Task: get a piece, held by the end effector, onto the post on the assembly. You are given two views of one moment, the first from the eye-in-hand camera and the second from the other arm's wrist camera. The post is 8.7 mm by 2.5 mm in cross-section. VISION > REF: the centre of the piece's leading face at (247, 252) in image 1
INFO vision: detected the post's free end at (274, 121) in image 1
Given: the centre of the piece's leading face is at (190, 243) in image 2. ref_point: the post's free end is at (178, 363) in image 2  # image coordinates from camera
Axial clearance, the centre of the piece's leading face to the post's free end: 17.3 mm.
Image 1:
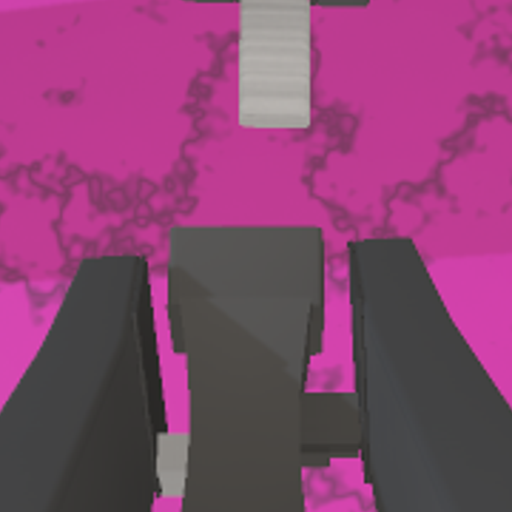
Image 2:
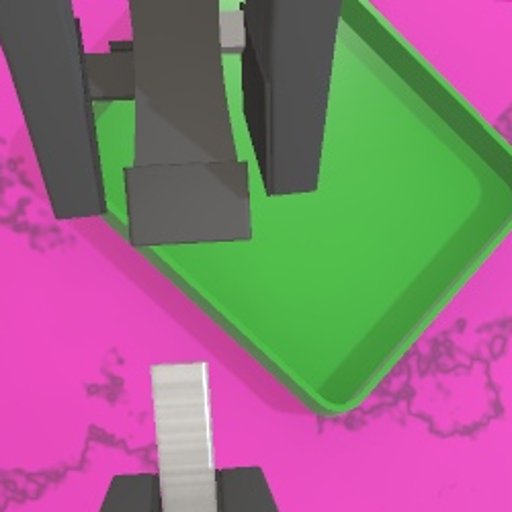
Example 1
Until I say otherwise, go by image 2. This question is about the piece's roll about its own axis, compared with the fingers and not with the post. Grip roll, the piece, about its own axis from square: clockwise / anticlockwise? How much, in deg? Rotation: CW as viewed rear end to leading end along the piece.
2.4 deg clockwise

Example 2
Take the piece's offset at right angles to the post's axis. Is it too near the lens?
No

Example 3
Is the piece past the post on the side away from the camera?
Yes

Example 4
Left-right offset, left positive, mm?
-3 mm

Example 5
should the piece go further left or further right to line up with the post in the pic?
further left
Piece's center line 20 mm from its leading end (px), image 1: (246, 403)
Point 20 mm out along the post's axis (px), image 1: (274, 262)
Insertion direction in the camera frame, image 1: [-0.02, -0.92, 0.40]
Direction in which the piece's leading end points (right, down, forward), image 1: [-0.02, -0.92, 0.40]
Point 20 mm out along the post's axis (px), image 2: (167, 225)
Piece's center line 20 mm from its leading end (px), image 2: (180, 96)
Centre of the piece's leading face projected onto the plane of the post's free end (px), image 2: (199, 361)
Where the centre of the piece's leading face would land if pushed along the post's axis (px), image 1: (248, 131)
